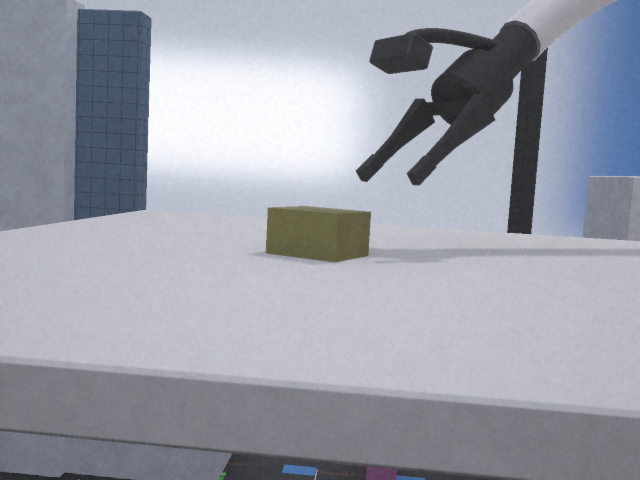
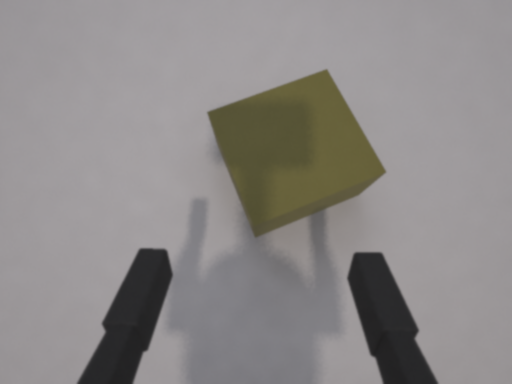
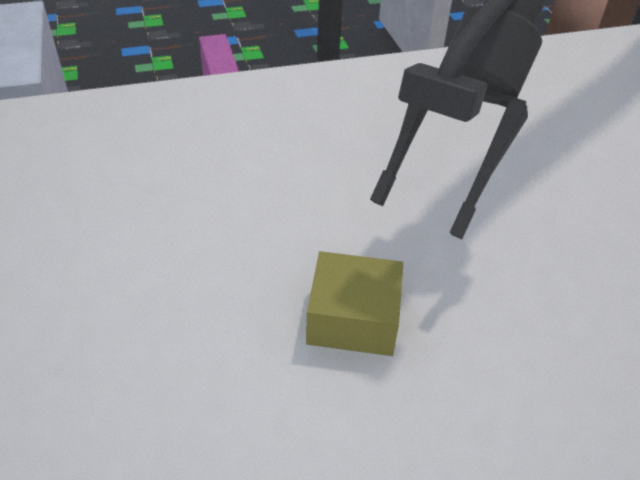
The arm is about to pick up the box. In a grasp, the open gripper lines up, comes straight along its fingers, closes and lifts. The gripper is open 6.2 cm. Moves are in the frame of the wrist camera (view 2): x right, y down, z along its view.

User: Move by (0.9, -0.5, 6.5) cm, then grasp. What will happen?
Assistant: It slips out as the fingers close.

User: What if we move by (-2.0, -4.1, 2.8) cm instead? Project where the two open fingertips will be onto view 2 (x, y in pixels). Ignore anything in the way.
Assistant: (145, 156) and (284, 157)

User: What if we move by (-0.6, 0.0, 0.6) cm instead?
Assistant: (160, 258) and (329, 261)

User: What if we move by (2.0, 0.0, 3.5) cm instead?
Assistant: (234, 244) and (366, 246)

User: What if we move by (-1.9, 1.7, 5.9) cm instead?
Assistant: (167, 267) and (279, 269)
